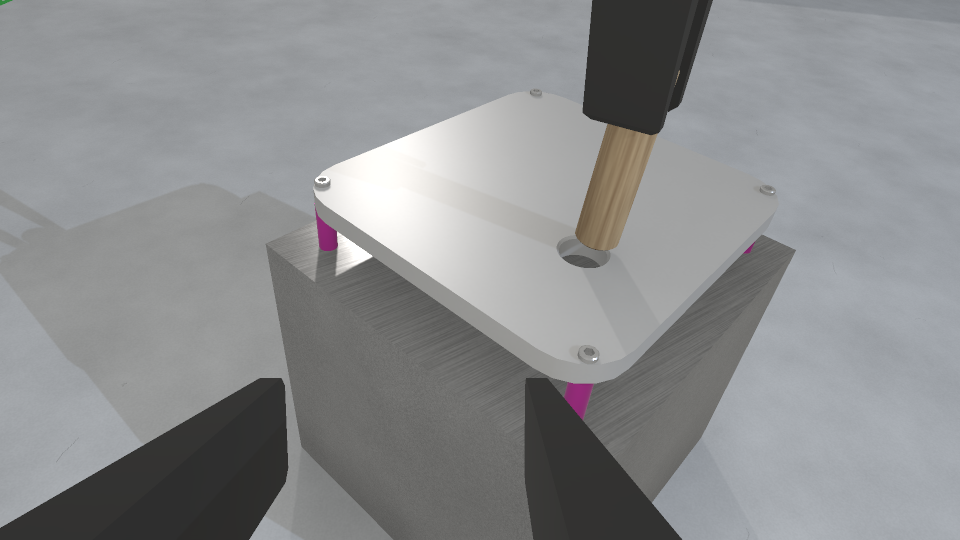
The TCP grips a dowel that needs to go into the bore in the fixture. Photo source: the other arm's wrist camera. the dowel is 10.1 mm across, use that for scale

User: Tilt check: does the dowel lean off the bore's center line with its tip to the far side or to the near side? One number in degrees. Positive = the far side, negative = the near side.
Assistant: -2
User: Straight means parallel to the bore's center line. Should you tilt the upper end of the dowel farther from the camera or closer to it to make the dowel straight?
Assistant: closer
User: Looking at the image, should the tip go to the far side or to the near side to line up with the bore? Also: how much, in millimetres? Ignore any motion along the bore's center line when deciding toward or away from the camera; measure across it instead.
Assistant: Near side, 1.8 mm
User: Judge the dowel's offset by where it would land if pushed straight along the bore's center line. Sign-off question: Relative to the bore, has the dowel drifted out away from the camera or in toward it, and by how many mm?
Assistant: Out away from the camera, 1.8 mm
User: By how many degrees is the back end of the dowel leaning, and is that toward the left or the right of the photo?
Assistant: 4°, toward the right.
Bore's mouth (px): x=583, y=251
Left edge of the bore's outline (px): x=559, y=245
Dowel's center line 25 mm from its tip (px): x=628, y=140
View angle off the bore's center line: 54°
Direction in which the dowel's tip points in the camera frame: [-0.15, 0.77, 0.62]
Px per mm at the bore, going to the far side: 2.6
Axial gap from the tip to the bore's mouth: 2.8 mm
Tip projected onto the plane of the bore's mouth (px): x=593, y=248
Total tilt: 4°
